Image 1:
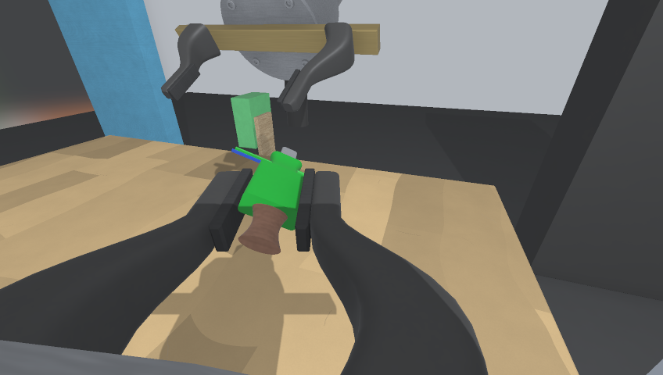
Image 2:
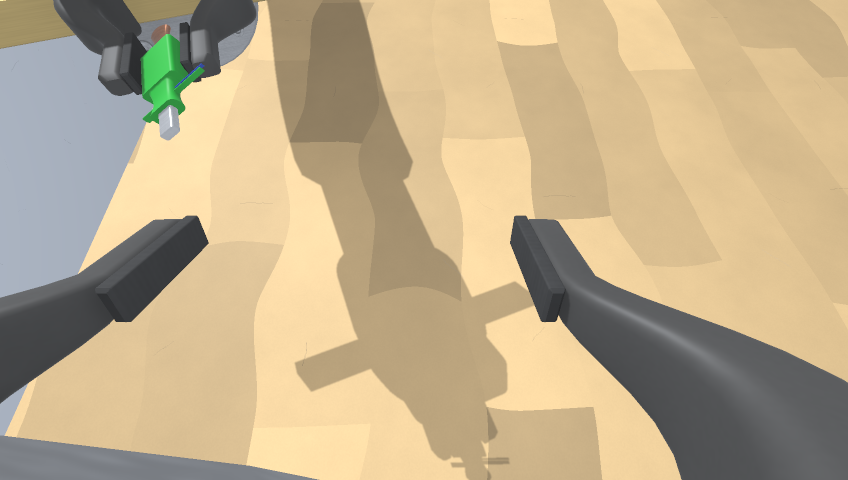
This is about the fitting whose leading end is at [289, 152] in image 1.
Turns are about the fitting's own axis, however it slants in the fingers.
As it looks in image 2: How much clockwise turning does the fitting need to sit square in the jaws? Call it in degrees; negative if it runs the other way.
26
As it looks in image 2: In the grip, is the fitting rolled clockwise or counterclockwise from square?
Counterclockwise
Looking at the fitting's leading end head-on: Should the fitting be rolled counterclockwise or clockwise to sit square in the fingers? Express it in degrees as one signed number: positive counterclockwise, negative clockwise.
-26
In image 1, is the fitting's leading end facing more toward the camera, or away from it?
Away
